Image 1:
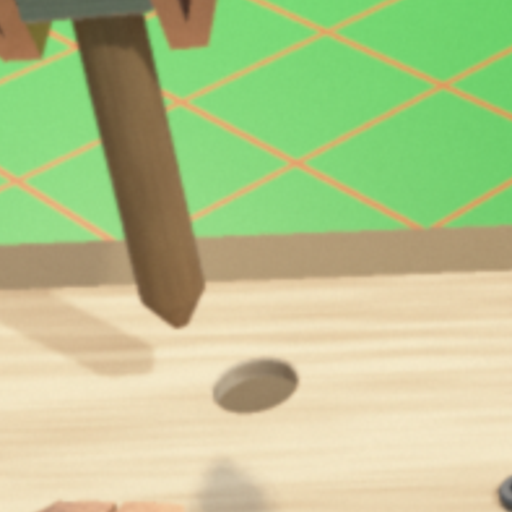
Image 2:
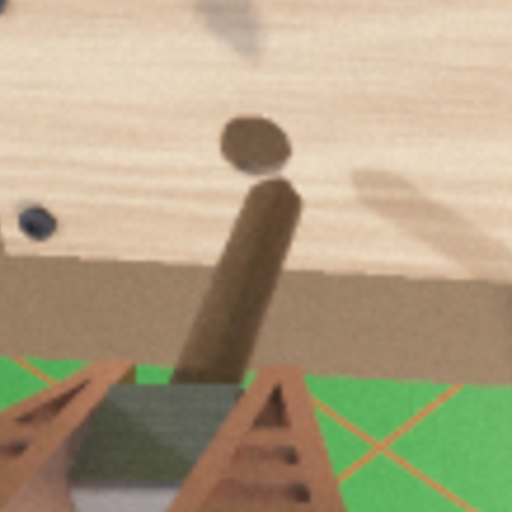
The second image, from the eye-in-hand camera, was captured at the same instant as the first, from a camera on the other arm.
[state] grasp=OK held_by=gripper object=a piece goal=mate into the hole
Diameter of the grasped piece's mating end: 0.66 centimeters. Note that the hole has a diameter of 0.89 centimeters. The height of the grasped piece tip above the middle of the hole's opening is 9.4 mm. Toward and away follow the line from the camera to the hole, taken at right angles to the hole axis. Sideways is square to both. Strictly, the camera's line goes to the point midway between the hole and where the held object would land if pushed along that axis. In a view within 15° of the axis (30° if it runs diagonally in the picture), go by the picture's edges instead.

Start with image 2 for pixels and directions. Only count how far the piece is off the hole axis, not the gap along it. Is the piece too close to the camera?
Yes.
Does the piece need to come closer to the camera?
No.
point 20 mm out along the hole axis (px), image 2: (204, 247)
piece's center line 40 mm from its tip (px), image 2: (181, 449)
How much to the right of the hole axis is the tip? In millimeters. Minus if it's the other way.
4.7
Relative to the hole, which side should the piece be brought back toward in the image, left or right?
Left
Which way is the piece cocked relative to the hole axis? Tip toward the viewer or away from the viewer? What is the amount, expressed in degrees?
0°
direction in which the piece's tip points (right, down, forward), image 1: [0.07, 0.88, 0.47]
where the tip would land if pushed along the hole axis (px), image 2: (301, 139)
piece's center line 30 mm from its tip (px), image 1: (118, 63)
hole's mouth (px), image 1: (255, 384)
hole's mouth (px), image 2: (254, 147)
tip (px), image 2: (282, 183)
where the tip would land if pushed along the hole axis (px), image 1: (195, 396)
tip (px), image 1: (180, 323)
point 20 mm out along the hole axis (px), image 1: (225, 225)
